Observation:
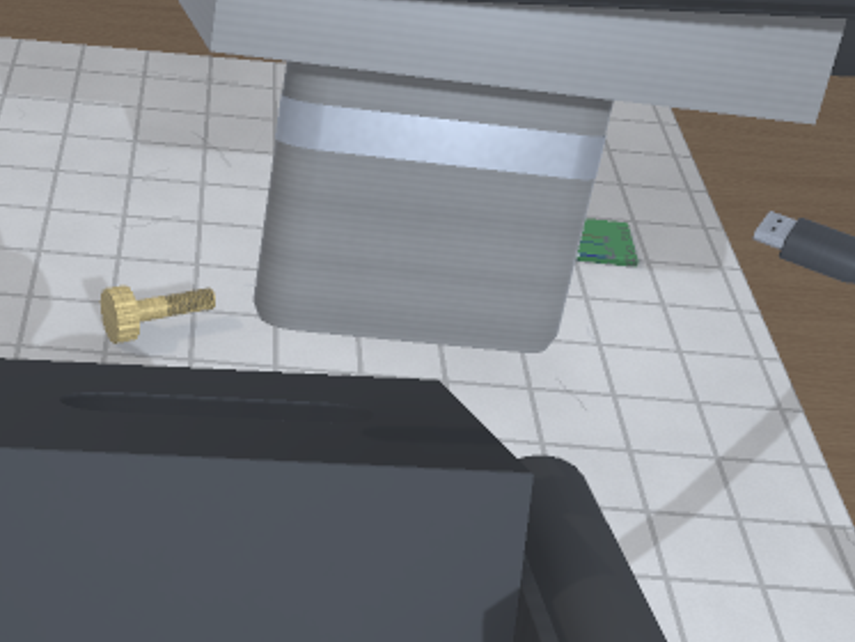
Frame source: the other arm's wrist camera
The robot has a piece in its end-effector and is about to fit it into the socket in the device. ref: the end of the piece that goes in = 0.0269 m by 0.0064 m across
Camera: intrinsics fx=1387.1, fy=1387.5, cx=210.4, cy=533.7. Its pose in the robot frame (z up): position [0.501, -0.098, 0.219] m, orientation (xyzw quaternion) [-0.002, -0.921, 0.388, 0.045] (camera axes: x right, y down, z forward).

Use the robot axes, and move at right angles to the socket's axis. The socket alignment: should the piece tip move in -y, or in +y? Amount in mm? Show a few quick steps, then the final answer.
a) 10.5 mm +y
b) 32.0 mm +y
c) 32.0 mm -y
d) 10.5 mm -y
Move right ≈ -16.4 mm, along [-0.99, 0.13, 0.07]
Move away from the camera ≈ 9.6 mm, along [-0.15, -0.87, -0.46]
y: -16.4 × 0.13 + 9.6 × -0.87 = -10.5 mm
So: d

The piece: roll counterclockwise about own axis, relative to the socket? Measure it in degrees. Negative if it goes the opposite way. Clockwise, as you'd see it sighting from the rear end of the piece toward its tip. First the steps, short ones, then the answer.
Across its tip, its midline runs from (261, 317) to (542, 344)
Matched to the socket, that would run from (260, 313) to (545, 347)
So it's rolled about 4° counterclockwise
So: 4

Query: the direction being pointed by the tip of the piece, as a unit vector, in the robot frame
[0.06, 0.32, -0.95]

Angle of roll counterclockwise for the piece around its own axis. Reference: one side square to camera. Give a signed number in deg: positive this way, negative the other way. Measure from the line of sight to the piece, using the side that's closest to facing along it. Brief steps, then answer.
Across its tip, its midline runs from (261, 317) to (542, 344)
Square to the camera, that would run from (261, 306) to (549, 355)
So it's rolled about 15° counterclockwise
So: 15

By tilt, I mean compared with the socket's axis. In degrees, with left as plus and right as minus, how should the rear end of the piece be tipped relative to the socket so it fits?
+5°

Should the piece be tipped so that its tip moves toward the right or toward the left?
Its tip should move toward the right.

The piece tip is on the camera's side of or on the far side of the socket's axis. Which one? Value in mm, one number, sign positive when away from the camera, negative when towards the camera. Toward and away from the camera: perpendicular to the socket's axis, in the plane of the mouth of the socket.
-9.6

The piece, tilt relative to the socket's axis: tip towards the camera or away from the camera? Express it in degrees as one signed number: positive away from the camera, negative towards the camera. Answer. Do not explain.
9

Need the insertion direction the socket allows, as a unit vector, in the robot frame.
[0.00, 0.47, -0.88]

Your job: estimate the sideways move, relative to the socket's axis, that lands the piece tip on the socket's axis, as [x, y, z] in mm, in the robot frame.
[14.7, -10.5, -5.6]
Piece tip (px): (403, 331)
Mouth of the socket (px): (217, 406)
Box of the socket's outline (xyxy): [60, 392, 374, 422]
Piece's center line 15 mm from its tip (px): (437, 155)
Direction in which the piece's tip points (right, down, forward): [-0.12, 0.90, 0.43]
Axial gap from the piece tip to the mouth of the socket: 9.6 mm
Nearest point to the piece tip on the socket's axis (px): (223, 306)
